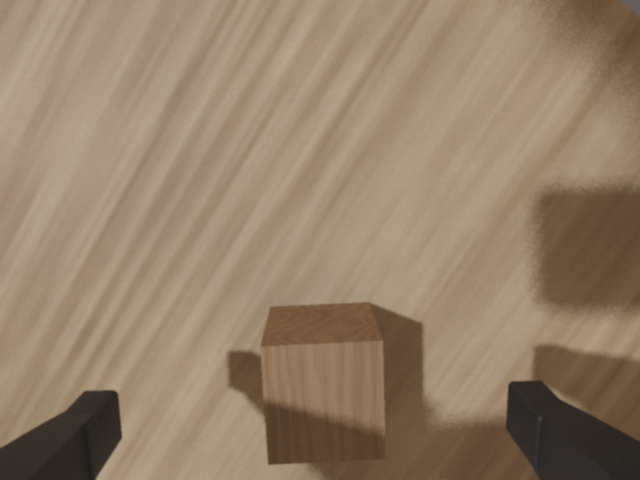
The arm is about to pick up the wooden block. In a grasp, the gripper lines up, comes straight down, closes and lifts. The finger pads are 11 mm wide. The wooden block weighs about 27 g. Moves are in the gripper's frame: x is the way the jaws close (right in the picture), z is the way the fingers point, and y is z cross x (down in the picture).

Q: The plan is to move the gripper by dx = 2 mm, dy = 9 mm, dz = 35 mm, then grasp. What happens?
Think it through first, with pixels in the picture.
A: Open fingertips: (171, 383) and (470, 376)
Their height above the table: 19 mm
Way in: clear.
The fingers overlap it by 18 mm from their tips.
Width at the pads: 34 mm
Once gripped, the pads press on it head-on.
Weight: about 27 g
Center of mass: (322, 376), 1 mm horizontally from the middle of where it's gripped
The pads can hold that.
Answer: It's held firmly, and lifts cleanly.

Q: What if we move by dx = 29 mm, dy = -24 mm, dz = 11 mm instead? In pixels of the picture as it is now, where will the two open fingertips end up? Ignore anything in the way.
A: (238, 307) and (601, 299)

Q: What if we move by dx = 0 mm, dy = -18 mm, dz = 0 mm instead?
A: (114, 346) and (509, 337)

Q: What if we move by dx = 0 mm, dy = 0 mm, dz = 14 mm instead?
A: (139, 389) and (487, 381)

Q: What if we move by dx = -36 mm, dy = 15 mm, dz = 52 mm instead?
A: (75, 380) and (348, 374)
